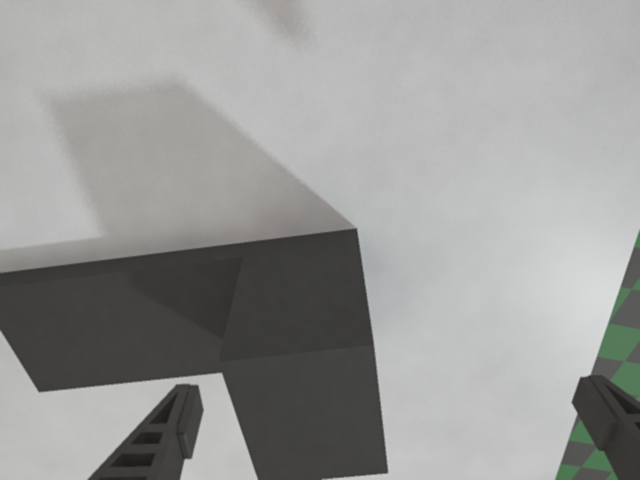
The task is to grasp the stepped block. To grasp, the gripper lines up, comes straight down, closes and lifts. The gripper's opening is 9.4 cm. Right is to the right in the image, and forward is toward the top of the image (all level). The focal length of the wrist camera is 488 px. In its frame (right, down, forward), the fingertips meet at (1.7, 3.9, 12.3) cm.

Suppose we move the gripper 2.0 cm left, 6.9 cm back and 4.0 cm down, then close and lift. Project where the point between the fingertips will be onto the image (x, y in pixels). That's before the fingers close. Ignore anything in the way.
(311, 436)

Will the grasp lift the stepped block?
No

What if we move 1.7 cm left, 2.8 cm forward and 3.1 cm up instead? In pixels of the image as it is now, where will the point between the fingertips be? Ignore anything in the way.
(321, 417)

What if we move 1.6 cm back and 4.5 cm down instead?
(368, 323)
